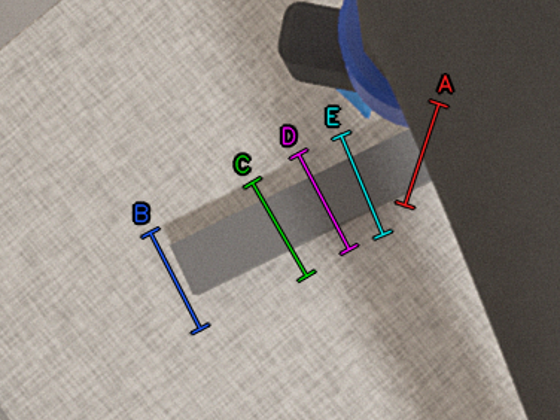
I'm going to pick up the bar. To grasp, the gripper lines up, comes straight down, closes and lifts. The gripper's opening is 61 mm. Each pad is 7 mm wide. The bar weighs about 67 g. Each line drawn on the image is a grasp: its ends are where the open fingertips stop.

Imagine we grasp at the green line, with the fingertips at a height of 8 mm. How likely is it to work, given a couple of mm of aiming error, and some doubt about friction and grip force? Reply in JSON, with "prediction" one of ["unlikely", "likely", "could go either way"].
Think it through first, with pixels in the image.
Open fingertips: [252, 182] and [306, 275]
Way in: clear.
The fingers overlap it by 8 mm from their tips.
Width at the pads: 30 mm
Once gripped, the pads press on it head-on.
Weight: about 67 g
Center of mass: [310, 208], 21 mm horizontally from the middle of where it's gripped
The pads can hold that.
Answer: {"prediction": "likely"}
